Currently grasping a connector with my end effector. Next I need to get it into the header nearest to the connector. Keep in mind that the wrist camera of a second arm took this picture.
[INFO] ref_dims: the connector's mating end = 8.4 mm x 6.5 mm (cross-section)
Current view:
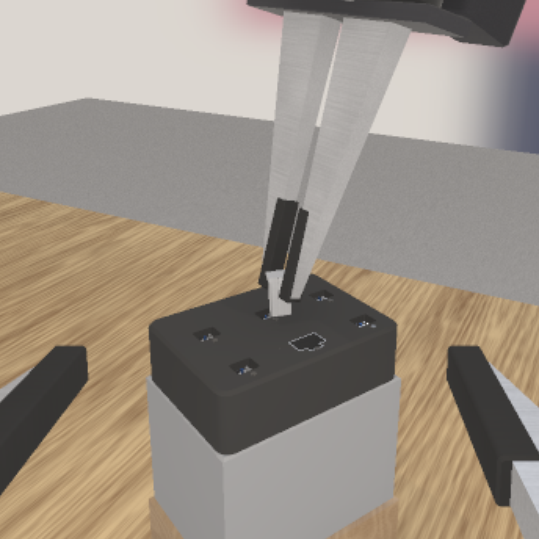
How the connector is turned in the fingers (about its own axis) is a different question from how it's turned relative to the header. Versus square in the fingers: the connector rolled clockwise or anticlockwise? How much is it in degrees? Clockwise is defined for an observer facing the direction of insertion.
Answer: Hard to tell from this view: probably between 40° clockwise and 3° clockwise. A closer look or another angle would help.

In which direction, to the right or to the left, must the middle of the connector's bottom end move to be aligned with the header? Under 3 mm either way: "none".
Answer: left

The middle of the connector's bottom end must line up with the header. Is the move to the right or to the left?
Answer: left

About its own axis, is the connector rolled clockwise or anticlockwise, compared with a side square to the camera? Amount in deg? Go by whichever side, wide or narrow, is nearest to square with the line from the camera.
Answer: Can't tell exactly from this view: somewhere between 9° clockwise and 28° anticlockwise. A closer look or another angle would help.

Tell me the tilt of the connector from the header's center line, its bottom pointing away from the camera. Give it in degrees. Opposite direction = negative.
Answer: -1

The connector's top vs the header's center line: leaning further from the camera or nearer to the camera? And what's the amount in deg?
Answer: 1° further

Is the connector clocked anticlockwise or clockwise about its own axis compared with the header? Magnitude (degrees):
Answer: Unclear from this view: probably between 48° clockwise and 12° clockwise. I'd look again from closer, or from another side.
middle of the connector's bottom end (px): (280,312)
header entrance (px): (267,313)
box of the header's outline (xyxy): [253, 306, 281, 320]
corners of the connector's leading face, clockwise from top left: (269,310), (289,307), (292,314), (271,317)
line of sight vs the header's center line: 61°
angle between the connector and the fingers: 17°
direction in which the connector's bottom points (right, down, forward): [0.01, 0.95, 0.30]

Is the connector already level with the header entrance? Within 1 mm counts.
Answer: yes
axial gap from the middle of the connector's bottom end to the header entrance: 0.3 mm
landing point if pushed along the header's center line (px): (280,313)
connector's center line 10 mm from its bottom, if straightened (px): (280,290)
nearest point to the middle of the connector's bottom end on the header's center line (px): (267,312)
